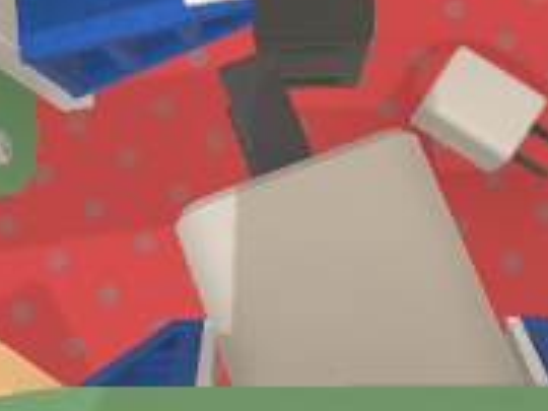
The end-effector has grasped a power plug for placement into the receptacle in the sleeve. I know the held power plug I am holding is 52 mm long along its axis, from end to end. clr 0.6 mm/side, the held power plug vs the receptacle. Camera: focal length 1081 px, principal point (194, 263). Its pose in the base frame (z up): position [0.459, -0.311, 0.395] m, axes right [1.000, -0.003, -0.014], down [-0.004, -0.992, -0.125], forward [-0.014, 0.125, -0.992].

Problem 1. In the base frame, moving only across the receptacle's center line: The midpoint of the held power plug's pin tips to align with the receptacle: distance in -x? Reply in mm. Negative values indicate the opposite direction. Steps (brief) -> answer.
Move right ≈ 7.6 mm, along [1.00, 0.00, 0.07]
Move away from the camera ≈ 1.4 mm, along [0.07, 0.03, -1.00]
x: 7.6 × 1.0 + 1.4 × 0.07 = 7.7 mm
So: -7.7

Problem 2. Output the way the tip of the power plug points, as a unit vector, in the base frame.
[-0.33, 0.94, -0.12]

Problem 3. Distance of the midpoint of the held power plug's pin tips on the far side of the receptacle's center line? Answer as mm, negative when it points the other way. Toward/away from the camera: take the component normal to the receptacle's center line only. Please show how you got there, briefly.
Tip at (246, 81), receptacle at (310, 66)
Gap along the axis ≈ 1.9 mm
Pushed straight in, it lands at (246, 65)
Its miss has a component of 3.4 px toward the camera
Scale that way ≈ 2.37 px/mm
Offset = 3.4 / 2.37 = 1.4 mm
So: -1.4

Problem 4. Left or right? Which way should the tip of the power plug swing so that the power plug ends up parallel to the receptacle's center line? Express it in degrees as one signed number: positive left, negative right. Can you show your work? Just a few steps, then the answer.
Tip at (246, 81)
30 mm back along its center line: (340, 317)
If it were straight, that would be at (248, 337)
The difference has a component of 91.7 px right
At about 8.93 px/mm, that's 91.7 / 8.93 = 10.3 mm
Its rear end leans asin(10.3 / 30) = 20° that way, so its tip points left
So: -20

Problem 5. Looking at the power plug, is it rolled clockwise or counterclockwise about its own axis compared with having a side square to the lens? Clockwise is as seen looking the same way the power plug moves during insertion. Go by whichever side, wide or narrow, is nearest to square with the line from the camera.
Clockwise

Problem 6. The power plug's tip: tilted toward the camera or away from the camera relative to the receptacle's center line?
Away

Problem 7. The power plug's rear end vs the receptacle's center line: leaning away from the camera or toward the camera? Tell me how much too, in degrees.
7° toward
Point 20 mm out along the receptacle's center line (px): (313, 235)
